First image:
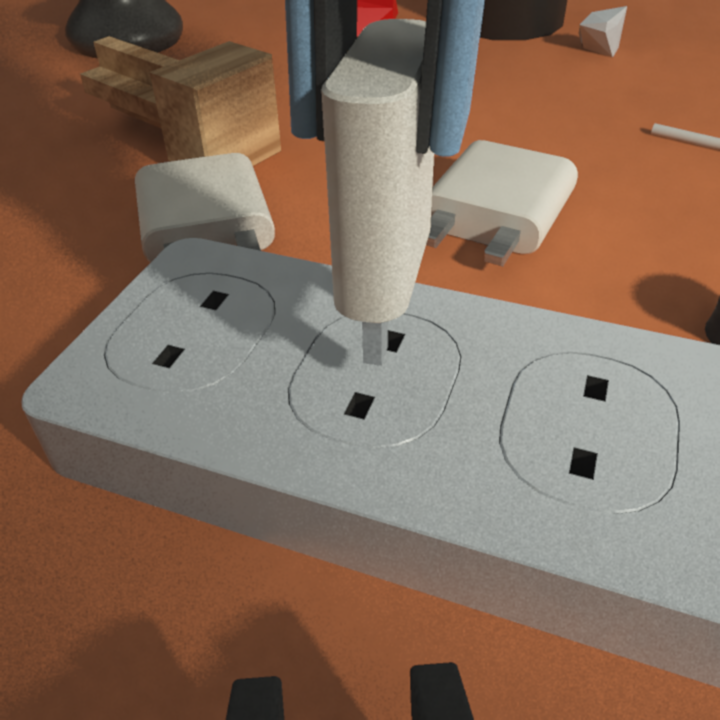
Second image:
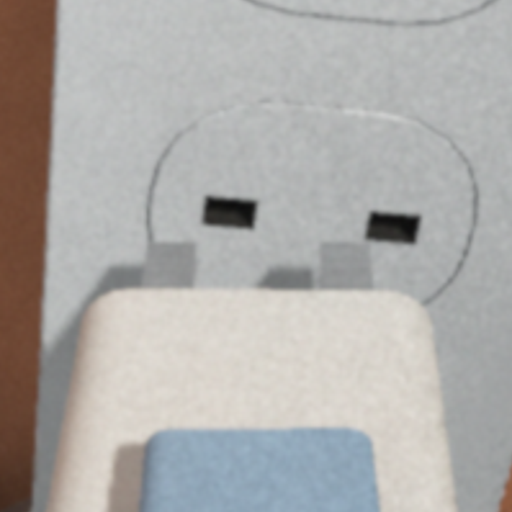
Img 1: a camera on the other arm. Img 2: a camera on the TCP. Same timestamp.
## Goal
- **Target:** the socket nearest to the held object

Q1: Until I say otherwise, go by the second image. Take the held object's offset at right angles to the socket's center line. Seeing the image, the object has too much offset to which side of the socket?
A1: The left
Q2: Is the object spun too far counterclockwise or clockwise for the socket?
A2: Counterclockwise
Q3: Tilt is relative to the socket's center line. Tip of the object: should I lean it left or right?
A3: Left.
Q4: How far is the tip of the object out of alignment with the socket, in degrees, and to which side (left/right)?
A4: 2.1 degrees, right
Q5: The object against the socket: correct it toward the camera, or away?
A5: away
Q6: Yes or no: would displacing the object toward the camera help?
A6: No
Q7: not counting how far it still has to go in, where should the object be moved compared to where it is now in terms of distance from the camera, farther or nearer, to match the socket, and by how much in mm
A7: farther, 1.0 mm
